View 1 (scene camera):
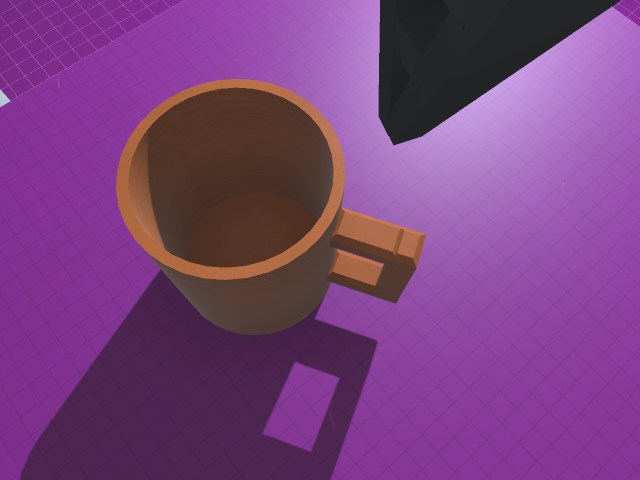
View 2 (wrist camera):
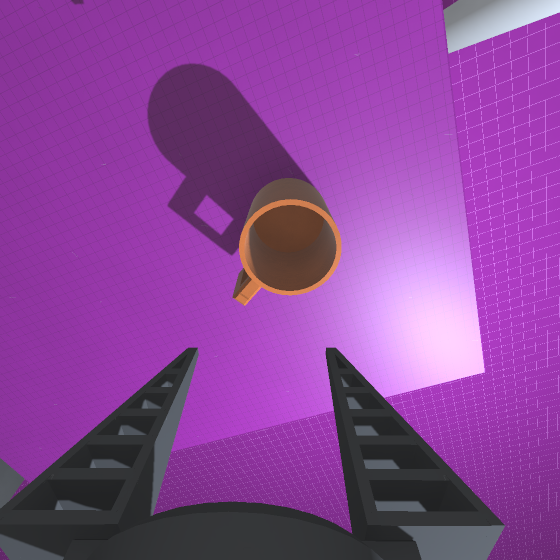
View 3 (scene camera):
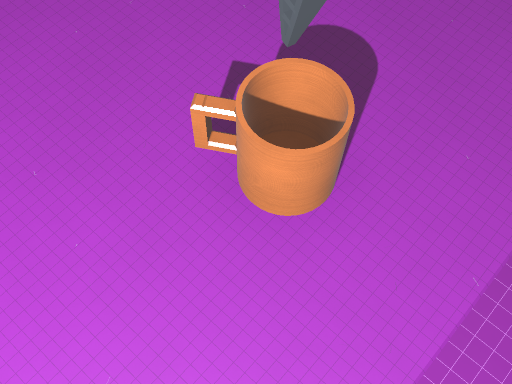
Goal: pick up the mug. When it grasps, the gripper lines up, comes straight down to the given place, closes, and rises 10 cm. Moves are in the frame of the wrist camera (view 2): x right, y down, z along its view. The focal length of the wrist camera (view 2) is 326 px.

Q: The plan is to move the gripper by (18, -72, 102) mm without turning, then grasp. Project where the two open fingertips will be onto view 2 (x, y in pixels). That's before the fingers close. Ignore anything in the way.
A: (253, 232) and (330, 232)

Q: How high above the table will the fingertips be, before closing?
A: 31 mm

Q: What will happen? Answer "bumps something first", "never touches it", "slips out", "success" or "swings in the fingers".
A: bumps something first

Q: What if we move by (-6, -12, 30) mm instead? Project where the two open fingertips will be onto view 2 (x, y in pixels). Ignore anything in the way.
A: (201, 318) and (307, 318)

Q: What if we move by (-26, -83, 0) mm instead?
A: (145, 177) and (272, 176)
